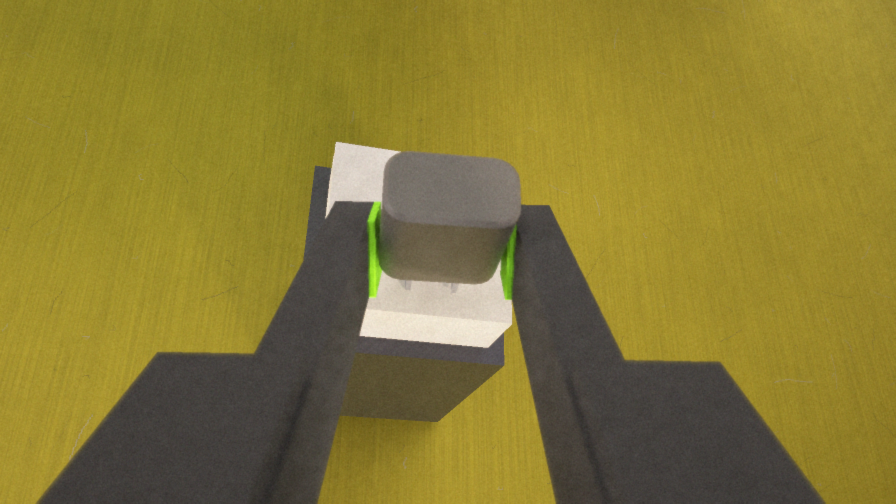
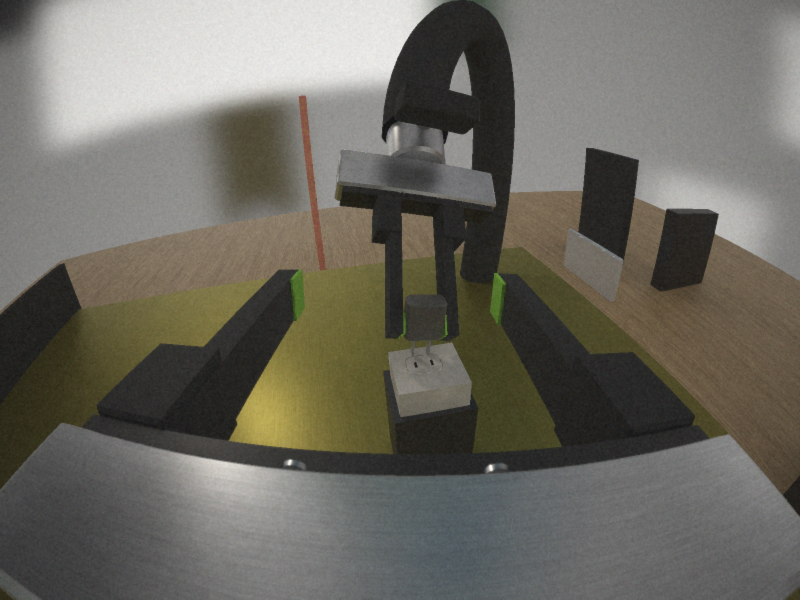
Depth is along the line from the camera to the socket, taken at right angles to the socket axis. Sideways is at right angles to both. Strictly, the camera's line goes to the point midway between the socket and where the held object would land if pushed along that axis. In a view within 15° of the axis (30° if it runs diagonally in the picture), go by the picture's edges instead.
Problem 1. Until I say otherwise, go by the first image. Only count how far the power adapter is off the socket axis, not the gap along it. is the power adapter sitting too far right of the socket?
yes

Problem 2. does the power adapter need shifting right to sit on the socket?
no

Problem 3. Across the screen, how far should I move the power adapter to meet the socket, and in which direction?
6 mm to the left

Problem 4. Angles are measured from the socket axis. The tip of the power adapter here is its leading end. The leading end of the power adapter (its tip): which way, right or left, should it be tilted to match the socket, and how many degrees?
Left, 7.0°

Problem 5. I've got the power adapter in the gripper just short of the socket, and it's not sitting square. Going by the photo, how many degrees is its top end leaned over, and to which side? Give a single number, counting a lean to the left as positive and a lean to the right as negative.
7.0°

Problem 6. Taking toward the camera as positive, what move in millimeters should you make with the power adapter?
-10 mm

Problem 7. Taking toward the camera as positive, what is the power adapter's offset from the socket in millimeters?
10 mm
